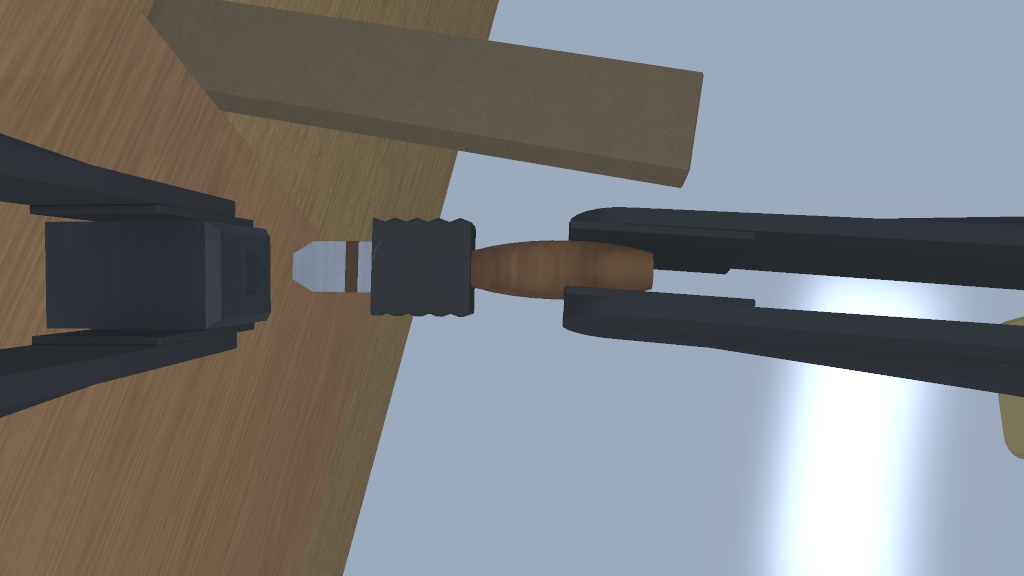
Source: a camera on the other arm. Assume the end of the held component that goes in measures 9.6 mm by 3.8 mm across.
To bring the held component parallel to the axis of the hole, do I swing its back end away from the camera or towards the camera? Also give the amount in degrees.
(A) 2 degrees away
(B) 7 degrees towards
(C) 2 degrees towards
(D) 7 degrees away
C
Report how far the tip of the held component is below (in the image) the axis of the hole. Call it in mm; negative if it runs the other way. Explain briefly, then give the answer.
Leading end at [294, 266], hole at [251, 273]
Gap along the axis ≈ 9.8 mm
Pushed straight in, it lands at [245, 266]
Its miss has a component of 6.4 px up in the image
Scale that way ≈ 5.18 px/mm
Offset = 6.4 / 5.18 = 1.2 mm
=> -1.2
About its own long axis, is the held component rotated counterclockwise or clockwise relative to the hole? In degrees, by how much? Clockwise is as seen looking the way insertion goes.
Clockwise, 4 degrees
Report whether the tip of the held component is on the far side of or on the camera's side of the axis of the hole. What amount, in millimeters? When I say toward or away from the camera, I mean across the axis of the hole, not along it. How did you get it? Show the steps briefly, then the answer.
Leading end at [294, 266], hole at [251, 273]
Gap along the axis ≈ 9.8 mm
Pushed straight in, it lands at [245, 266]
Its miss has a component of 6.4 px towards the camera
Scale that way ≈ 2.59 px/mm
Offset = 6.4 / 2.59 = 2.5 mm
=> Camera's side, 2.5 mm
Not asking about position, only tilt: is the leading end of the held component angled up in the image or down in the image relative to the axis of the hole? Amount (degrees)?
Up, 1 degree
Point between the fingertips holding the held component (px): [566, 273]
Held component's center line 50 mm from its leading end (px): [559, 269]
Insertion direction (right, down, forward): [-0.99, 0.00, 0.10]
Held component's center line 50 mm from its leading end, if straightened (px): [559, 265]
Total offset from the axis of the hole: 2.7 mm
